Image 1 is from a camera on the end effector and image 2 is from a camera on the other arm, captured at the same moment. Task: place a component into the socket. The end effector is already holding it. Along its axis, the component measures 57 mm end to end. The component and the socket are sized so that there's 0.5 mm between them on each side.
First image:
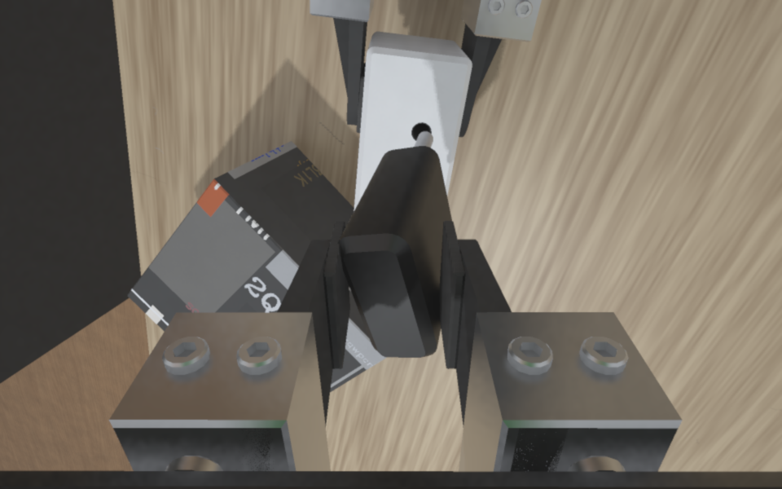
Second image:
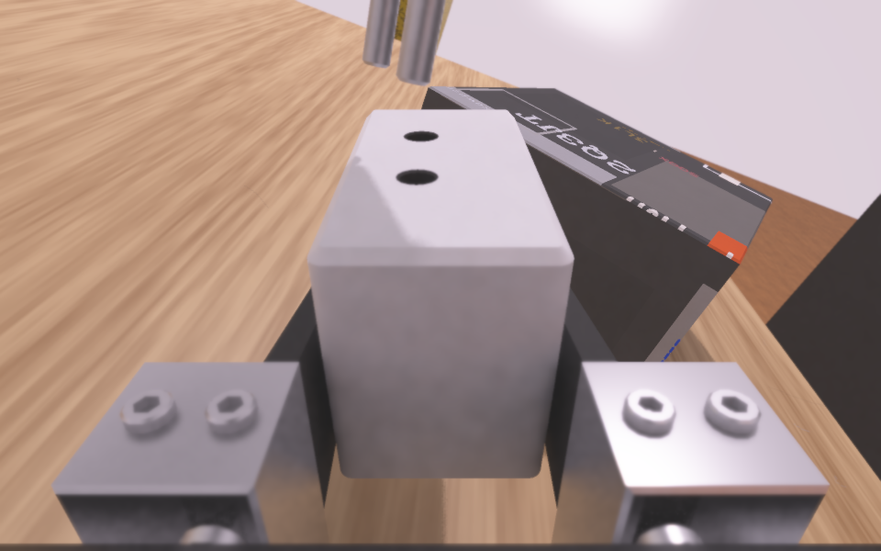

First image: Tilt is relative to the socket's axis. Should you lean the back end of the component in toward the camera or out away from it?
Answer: toward

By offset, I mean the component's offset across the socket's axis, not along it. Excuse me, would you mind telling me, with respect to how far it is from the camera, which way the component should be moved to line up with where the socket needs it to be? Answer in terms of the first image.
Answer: Farther from the camera

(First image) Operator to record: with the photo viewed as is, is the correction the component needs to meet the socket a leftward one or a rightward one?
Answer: Leftward

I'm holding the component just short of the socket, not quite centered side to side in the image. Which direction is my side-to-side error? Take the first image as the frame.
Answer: Rightward.

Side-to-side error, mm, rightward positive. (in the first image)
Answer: 4.3 mm

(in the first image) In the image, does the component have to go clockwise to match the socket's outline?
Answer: Yes.

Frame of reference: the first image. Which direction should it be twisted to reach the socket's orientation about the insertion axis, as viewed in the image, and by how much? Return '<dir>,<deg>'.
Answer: clockwise,20

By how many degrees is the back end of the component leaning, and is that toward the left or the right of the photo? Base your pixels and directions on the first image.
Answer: 14°, toward the left.

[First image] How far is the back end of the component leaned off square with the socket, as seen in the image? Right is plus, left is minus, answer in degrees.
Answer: -14°

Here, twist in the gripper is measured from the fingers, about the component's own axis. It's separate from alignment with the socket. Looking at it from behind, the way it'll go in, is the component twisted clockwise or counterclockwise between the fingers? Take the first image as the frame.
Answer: counterclockwise
